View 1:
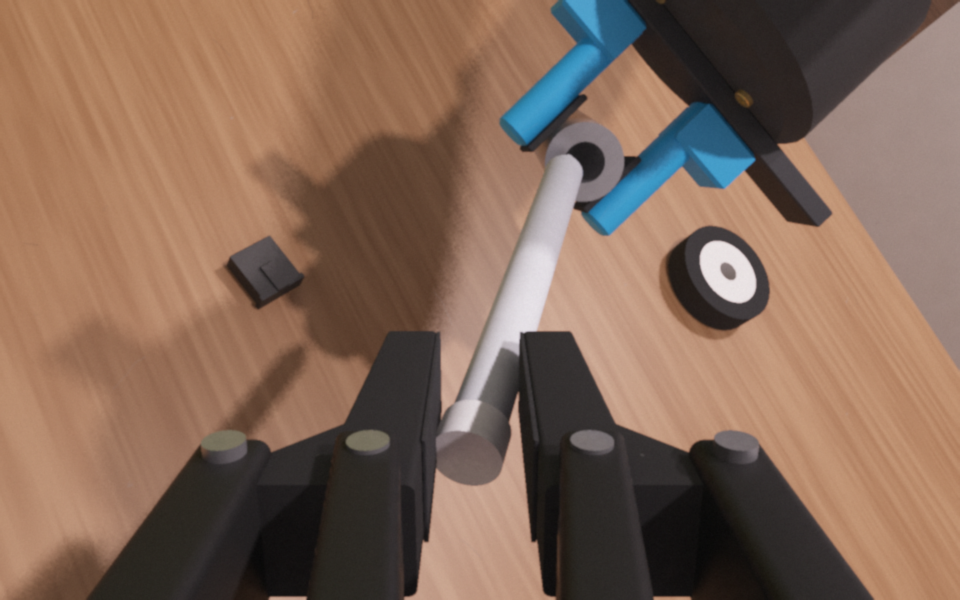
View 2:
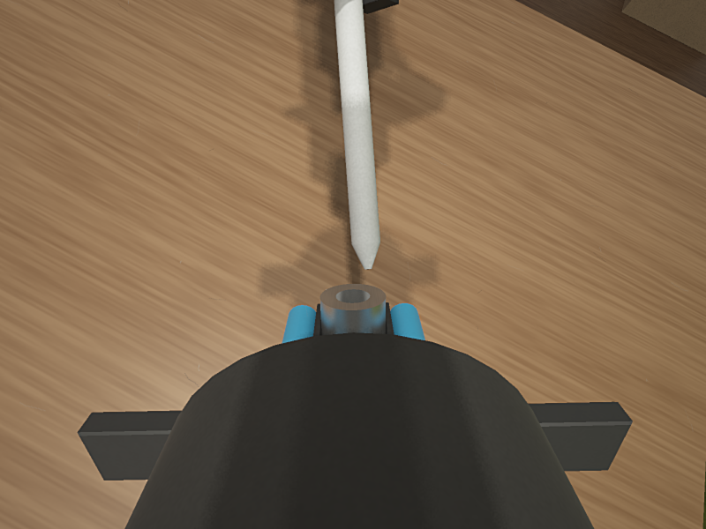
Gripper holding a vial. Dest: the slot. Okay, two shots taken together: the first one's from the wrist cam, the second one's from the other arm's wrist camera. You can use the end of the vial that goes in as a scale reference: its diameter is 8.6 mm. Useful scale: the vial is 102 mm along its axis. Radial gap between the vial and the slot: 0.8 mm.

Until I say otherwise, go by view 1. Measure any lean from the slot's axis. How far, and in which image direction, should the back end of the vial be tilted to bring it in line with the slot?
13° to the right
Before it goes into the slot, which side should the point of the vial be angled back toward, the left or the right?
It should be angled back toward the left.
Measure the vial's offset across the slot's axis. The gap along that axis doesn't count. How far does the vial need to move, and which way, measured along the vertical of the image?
2 mm toward the bottom
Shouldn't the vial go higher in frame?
No
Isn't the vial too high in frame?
Yes
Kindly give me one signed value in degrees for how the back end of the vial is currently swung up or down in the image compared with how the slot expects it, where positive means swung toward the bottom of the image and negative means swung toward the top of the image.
+16°
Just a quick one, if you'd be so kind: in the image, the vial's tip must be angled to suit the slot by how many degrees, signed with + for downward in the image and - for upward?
+16°
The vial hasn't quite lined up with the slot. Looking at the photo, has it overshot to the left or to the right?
It has overshot to the left.
